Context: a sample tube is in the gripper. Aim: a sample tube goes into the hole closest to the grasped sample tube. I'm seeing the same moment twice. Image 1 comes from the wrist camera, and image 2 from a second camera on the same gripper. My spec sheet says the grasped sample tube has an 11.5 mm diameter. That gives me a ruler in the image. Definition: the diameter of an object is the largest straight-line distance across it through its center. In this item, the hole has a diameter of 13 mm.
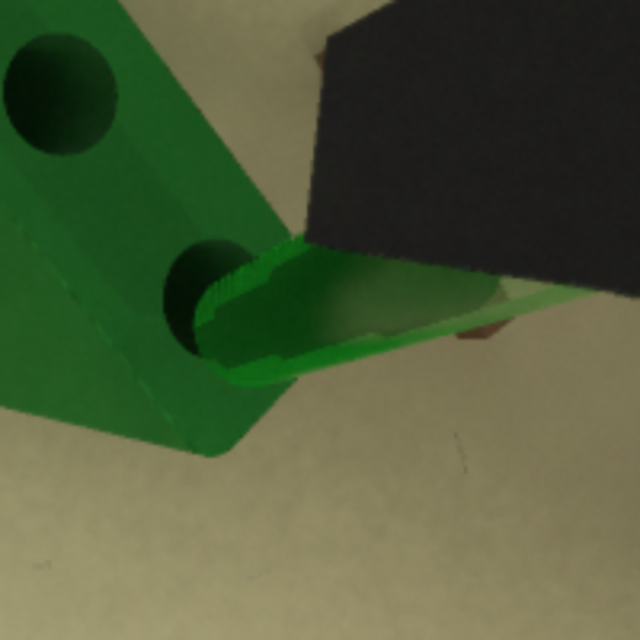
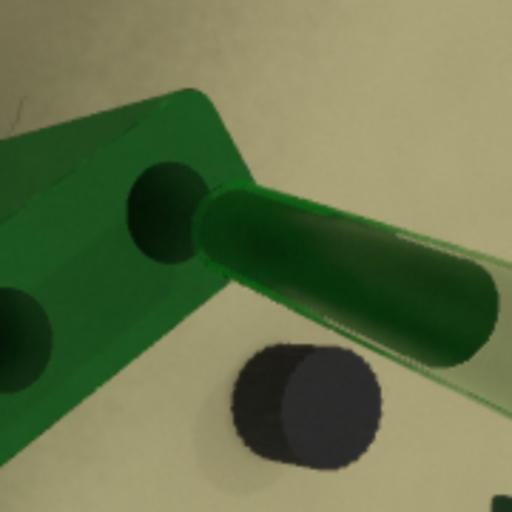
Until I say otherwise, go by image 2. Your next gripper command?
Swing the sample tube's rear end 11° up in the image and 11° away from the camera, pivoting on its tip. Move the sample tube 2.5 mm up in the image and 2.5 mm toward the camera. Then slide it straight in.
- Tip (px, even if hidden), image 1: (246, 329)
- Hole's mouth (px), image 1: (216, 299)
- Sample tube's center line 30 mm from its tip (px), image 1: (350, 286)
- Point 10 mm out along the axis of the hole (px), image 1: (263, 300)
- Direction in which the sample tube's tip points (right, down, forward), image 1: [-0.19, 0.29, 0.94]
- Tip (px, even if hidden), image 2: (232, 227)
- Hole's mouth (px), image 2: (170, 213)
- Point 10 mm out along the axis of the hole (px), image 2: (214, 208)
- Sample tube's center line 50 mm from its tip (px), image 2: (463, 320)
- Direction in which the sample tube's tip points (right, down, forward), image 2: [-0.23, -0.28, 0.93]
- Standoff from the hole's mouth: 9.9 mm
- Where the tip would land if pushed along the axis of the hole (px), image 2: (188, 230)
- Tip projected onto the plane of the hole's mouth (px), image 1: (201, 326)
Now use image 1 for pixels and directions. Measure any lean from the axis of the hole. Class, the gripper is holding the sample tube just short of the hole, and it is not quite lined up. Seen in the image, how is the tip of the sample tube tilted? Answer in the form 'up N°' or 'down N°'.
down 8°
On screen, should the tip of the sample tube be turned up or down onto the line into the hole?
up
